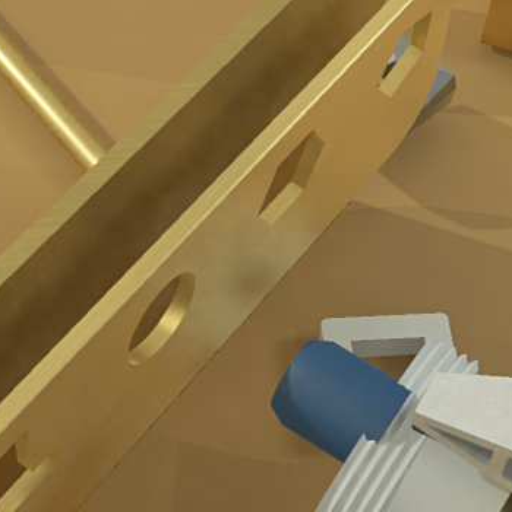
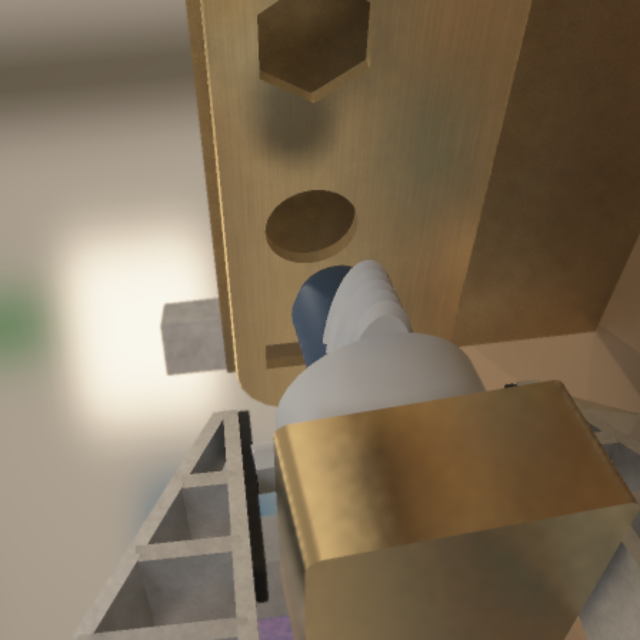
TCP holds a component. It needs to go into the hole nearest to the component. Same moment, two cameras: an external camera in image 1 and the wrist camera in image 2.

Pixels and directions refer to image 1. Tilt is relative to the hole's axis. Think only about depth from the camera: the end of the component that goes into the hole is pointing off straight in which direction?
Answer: Toward the camera
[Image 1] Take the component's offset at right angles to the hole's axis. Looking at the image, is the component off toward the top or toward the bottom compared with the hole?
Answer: It's off toward the top of the image.
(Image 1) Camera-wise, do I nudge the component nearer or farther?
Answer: nearer
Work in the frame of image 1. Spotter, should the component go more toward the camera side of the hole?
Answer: Yes
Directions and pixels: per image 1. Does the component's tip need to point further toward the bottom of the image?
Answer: No
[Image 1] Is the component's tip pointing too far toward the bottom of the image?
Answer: Yes
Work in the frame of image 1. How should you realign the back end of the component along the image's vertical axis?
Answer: Tilt it down
